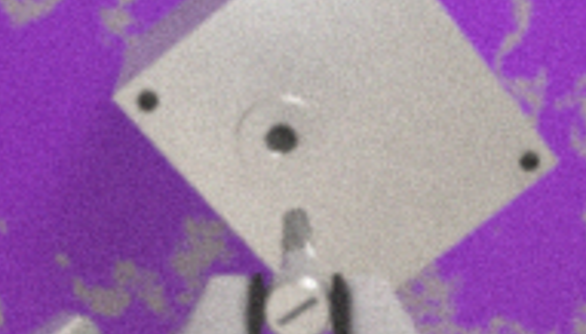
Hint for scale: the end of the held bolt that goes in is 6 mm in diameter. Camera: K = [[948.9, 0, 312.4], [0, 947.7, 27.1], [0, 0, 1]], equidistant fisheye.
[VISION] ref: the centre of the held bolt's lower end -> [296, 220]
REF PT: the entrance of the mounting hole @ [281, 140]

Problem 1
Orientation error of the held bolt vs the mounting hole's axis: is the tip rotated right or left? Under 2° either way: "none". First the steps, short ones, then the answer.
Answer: Tip at [296, 220]
30 mm back along its center line: [297, 285]
If it were straight, that would be at [312, 292]
The difference has a component of 13.2 px left
At about 5.82 px/mm, that's 13.2 / 5.82 = 2.3 mm
Its tail end leans asin(2.3 / 30) = 4° that way, so its tip points right
Answer: Right
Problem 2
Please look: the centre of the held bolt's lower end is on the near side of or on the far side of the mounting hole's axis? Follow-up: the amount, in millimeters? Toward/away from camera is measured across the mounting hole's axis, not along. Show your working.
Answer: Tip at [296, 220], mounting hole at [281, 140]
Gap along the axis ≈ 24.0 mm
Pushed straight in, it lands at [286, 176]
Its miss has a component of 36.9 px to the far side
Scale that way ≈ 4.16 px/mm
Offset = 36.9 / 4.16 = 8.9 mm
Answer: 8.9 mm to the far side
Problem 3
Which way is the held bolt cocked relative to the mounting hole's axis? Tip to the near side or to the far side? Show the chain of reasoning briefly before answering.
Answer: Tip at [296, 220]
30 mm back along its center line: [297, 285]
If it were straight, that would be at [312, 292]
The difference has a component of 10.1 px to the near side
At about 5.01 px/mm, that's 10.1 / 5.01 = 2.0 mm
Its tail end leans asin(2.0 / 30) = 4° that way, so its tip points to the far side
Answer: Far side
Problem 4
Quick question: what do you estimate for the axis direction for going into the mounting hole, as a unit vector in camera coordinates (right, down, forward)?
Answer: [-0.11, -0.22, 0.97]
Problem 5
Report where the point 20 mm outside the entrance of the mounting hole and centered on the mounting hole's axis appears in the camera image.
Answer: [288, 173]
